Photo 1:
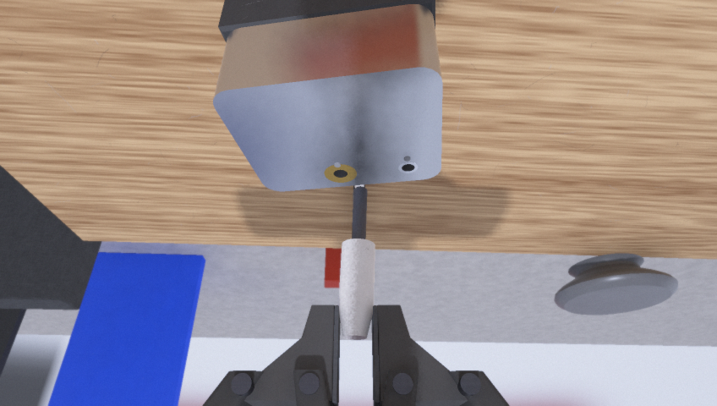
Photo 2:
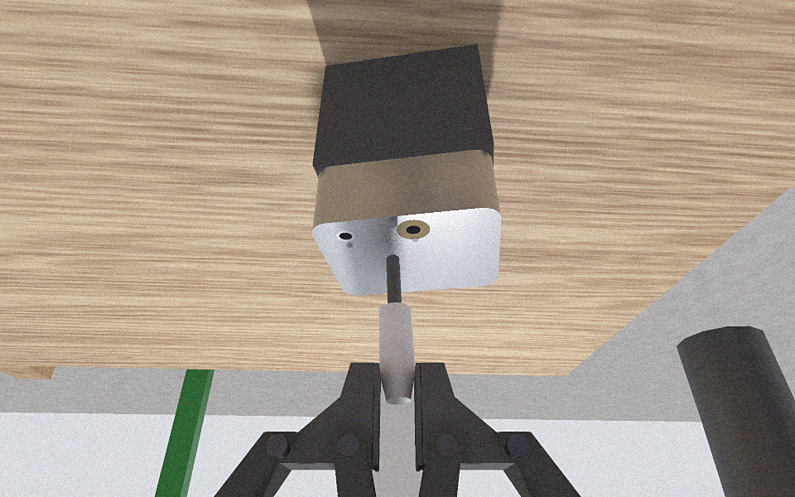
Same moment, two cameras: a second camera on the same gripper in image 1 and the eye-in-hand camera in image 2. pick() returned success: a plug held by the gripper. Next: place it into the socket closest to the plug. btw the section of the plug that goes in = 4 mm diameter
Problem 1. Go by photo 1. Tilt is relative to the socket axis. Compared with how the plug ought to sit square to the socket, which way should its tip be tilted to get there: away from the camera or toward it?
Away from the camera
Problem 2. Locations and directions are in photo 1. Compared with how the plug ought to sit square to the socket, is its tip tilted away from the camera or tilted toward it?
Toward it
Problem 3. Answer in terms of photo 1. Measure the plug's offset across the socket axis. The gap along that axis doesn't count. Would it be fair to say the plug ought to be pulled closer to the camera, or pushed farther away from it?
pushed
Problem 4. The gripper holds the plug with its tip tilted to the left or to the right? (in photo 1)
The tip is tilted to the right.
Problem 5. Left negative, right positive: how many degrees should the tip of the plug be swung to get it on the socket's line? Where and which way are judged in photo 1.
-2.1°
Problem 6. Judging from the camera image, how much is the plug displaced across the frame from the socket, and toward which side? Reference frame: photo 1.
6 mm toward the right
